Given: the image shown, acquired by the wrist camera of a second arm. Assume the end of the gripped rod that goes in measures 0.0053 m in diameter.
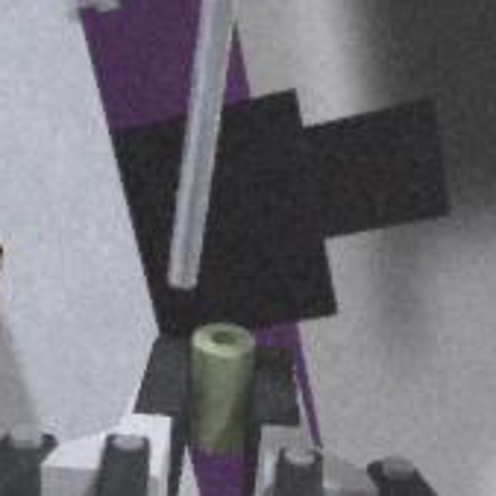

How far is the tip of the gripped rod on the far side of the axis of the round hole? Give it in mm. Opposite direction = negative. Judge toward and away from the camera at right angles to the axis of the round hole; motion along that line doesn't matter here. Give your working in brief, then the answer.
Tip at (180, 285), round hole at (224, 338)
Gap along the axis ≈ 11.2 mm
Pushed straight in, it lands at (178, 338)
Its miss has a component of 3.5 px towards the camera
Scale that way ≈ 2.62 px/mm
Offset = 3.5 / 2.62 = 1.3 mm
Final answer: -1.3
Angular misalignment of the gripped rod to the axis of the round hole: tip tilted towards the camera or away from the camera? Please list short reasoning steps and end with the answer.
Tip at (180, 285)
30 mm back along its center line: (203, 120)
If it were straight, that would be at (188, 121)
The difference has a component of 4.3 px away from the camera
At about 1.74 px/mm, that's 4.3 / 1.74 = 2.5 mm
Its tail end leans asin(2.5 / 30) = 5° that way, so its tip points towards the camera
Final answer: towards
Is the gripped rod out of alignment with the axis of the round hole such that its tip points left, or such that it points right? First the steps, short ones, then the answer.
Tip at (180, 285)
30 mm back along its center line: (203, 120)
If it were straight, that would be at (188, 121)
The difference has a component of 14.4 px right
At about 6.08 px/mm, that's 14.4 / 6.08 = 2.4 mm
Its tail end leans asin(2.4 / 30) = 5° that way, so its tip points left
Final answer: left
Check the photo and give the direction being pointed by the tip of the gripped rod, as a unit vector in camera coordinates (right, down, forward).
[-0.18, 0.86, 0.48]
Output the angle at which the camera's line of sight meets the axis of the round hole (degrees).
60
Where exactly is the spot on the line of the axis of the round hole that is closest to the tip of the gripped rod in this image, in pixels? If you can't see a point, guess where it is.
(228, 286)
